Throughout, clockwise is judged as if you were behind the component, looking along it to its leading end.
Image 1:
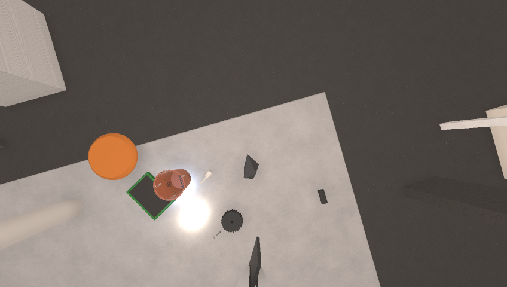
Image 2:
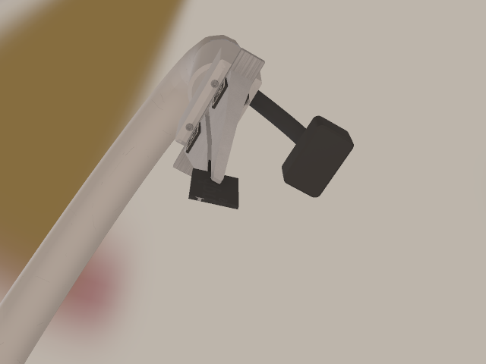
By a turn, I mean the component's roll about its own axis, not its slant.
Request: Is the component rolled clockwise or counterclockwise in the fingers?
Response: Clockwise
